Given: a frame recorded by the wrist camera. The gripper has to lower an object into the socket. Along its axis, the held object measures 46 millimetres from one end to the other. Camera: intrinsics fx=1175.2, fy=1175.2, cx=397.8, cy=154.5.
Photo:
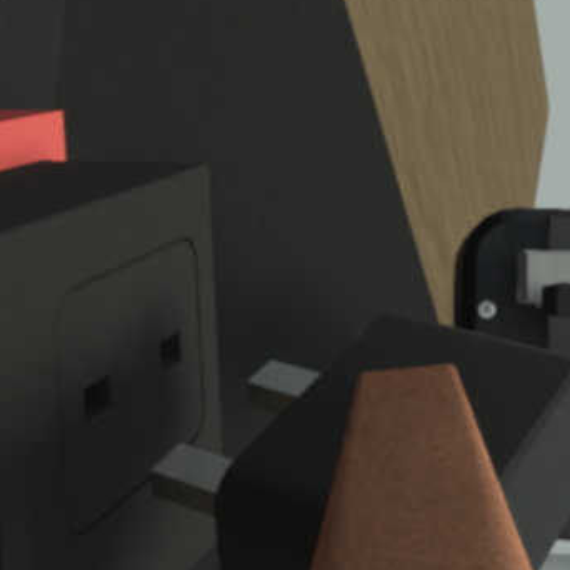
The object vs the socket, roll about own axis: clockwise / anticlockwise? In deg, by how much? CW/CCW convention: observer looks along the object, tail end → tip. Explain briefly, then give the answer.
Across its tip, its midline runs from (212, 410) to (214, 434)
Matched to the socket, that would run from (214, 408) to (212, 435)
So it's rolled about 14° anticlockwise
Final answer: anticlockwise, 14°
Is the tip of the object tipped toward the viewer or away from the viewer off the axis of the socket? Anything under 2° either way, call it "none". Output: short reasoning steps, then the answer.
If it were straight, the object would be seen about 66° from end-on
It's seen about 59° from end-on
Its tail end leans 66 - 59 = 7° toward the viewer, so its tip points away from the viewer
Final answer: away
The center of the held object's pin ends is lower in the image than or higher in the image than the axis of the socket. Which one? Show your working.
Tip at (213, 422), socket at (138, 373)
Gap along the axis ≈ 14.7 mm
Pushed straight in, it lands at (117, 414)
Its miss has a component of 42.2 px toward the bottom of the picture
Scale that way ≈ 7.14 px/mm
Offset = 42.2 / 7.14 = 5.9 mm
Final answer: lower
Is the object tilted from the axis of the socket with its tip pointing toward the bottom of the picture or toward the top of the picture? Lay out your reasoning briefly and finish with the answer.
Tip at (213, 422)
30 mm back along its center line: (407, 483)
If it were straight, that would be at (424, 439)
The difference has a component of 44.4 px toward the bottom of the picture
At about 8.01 px/mm, that's 44.4 / 8.01 = 5.5 mm
Its tail end leans asin(5.5 / 30) = 11° that way, so its tip points toward the top of the picture
Final answer: up
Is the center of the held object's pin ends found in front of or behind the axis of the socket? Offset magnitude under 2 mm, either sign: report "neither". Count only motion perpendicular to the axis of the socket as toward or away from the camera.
in front
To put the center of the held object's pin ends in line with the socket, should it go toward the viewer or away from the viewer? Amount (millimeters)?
away, 4.6 mm
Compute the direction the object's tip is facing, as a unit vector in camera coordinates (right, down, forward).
[-0.89, -0.16, 0.43]
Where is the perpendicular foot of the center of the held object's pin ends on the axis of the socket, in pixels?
(231, 380)
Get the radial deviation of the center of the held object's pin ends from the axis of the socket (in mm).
7.5 mm
